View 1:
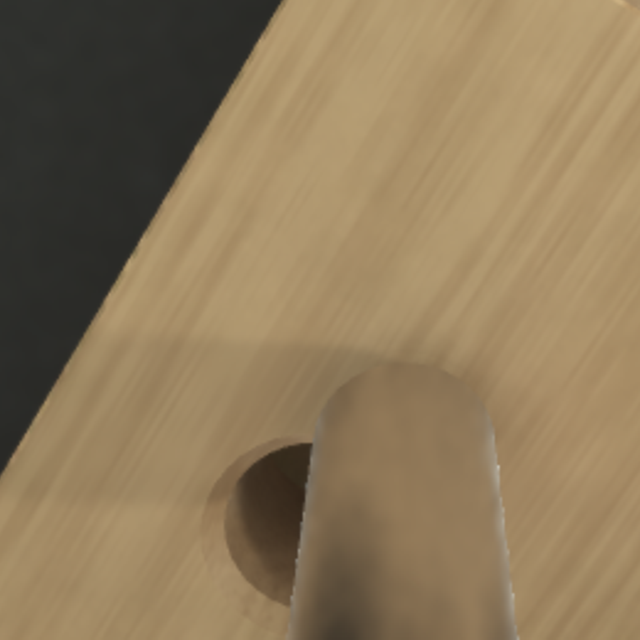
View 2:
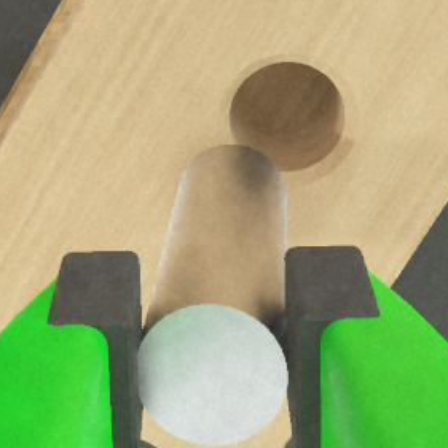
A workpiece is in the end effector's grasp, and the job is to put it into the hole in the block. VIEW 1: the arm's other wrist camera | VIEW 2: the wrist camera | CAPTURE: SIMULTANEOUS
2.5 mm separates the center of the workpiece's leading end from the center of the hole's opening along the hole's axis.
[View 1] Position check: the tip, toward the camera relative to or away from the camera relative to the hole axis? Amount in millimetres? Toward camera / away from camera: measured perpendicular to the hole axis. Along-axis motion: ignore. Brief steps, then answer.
View 1: tip at [404, 446], hole at [314, 539]
View 2: tip at [232, 195], hole at [288, 121]
Let g be the gap along the axis, d the offset away from view 1's camera, and s the offset to the right in view 1
s ≈ 6.3 mm
In view 1 it looks -9.4 mm out along the axis: 0.53 g + 0.85 d - 0.04 s = -9.4
In view 2 it looks 9.1 mm out along the axis: 0.33 g - 0.87 d - 0.37 s = 9.1
Solving: g = 2.4 mm, d = -12.2 mm
Final answer: toward, 12.2 mm
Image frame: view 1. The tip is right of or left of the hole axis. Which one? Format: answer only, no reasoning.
right
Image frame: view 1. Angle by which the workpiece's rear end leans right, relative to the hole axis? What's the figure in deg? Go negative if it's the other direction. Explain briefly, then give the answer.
Tip at [404, 446]
20 mm back along its center line: [403, 579]
If it were straight, that would be at [384, 572]
The difference has a component of 20.0 px right
At about 13.16 px/mm, that's 20.0 / 13.16 = 1.5 mm
Its rear end leans asin(1.5 / 20) = 4° that way, so its tip points left
Final answer: 4
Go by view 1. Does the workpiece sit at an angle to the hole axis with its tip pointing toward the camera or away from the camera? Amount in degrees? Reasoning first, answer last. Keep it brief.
If it were straight, the workpiece would be seen about 28° from end-on
It's seen about 29° from end-on
Its rear end leans 29 - 28 = 1° away from the camera, so its tip points toward the camera
Final answer: toward, 1°
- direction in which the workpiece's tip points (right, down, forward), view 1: [-0.06, -0.24, 0.97]
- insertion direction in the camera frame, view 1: [0.01, -0.21, 0.98]
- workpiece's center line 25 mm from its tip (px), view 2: [223, 265]
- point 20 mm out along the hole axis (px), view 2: [299, 170]
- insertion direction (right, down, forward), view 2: [0.00, -0.21, 0.98]
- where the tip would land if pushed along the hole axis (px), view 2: [231, 189]
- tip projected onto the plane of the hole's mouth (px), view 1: [406, 433]
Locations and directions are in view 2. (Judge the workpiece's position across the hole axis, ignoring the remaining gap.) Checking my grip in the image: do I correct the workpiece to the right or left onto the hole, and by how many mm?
Right, 9.9 mm
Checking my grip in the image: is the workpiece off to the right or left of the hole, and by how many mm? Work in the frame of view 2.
Left, 9.9 mm
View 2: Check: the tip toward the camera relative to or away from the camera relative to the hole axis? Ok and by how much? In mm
away, 9.6 mm
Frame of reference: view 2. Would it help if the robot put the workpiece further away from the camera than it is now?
No
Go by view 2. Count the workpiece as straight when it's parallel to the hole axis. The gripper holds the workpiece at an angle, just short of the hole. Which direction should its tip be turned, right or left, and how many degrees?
Left, 4 degrees
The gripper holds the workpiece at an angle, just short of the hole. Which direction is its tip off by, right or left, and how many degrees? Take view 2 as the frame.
Right, 4 degrees
